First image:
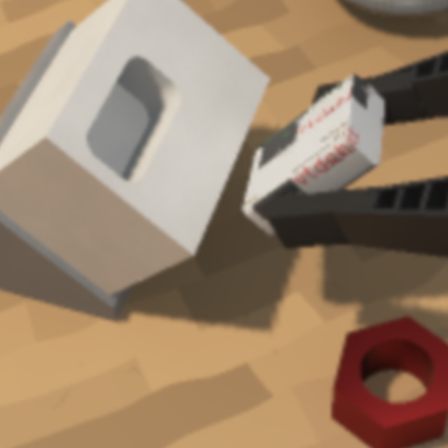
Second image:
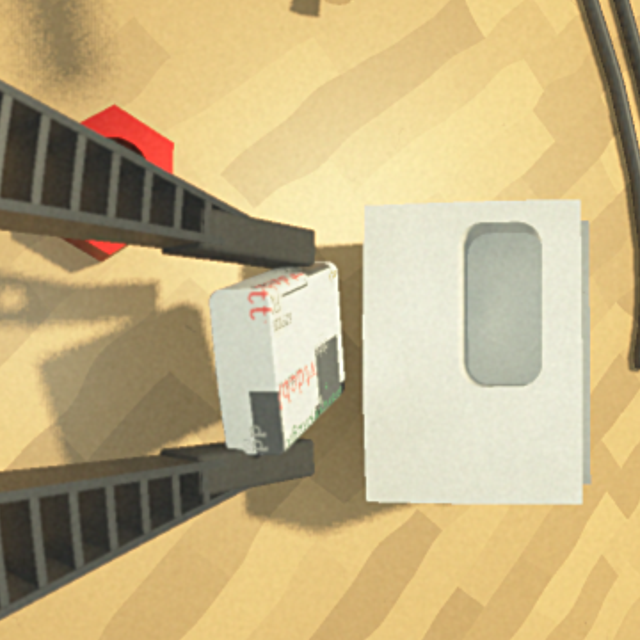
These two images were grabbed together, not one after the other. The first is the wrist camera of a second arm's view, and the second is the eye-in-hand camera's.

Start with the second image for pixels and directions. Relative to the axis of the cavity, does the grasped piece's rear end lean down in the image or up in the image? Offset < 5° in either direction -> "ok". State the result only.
down
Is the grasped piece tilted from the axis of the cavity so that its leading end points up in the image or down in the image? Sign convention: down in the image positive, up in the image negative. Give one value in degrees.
-14.2
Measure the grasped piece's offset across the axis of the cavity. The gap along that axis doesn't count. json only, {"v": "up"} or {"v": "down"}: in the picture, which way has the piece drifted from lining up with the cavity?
{"v": "down"}
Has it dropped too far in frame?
Yes
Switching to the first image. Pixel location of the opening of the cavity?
[135, 117]
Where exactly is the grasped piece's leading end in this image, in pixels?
[266, 190]
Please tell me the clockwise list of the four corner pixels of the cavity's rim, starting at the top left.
[134, 48], [185, 92], [136, 190], [80, 144]
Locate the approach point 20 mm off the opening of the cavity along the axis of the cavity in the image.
[177, 88]
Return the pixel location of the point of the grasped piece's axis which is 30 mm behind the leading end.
[342, 135]
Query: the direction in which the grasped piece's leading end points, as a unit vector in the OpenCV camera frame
[-0.66, 0.57, 0.49]
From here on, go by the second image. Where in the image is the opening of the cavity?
[499, 303]
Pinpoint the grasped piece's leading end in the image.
[315, 329]
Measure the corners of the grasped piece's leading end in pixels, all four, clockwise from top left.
[285, 262], [337, 261], [345, 395], [295, 394]
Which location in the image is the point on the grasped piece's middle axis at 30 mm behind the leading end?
[264, 362]
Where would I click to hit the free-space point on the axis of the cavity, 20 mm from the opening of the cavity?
[489, 297]
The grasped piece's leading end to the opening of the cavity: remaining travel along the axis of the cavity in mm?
5.1 mm
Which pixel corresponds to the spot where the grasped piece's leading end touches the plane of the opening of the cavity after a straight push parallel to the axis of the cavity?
[322, 330]
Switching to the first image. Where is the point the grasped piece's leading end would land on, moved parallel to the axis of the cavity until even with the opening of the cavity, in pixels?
[254, 196]
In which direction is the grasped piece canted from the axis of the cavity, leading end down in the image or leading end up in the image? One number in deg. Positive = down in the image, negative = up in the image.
+6.0
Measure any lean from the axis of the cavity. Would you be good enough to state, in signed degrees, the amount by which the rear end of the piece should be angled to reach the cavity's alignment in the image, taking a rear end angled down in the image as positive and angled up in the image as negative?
+6.0°
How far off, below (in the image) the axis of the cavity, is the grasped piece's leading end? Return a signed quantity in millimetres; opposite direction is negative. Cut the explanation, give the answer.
+36.3
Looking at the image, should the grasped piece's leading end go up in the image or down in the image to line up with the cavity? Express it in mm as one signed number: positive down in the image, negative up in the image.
-36.3
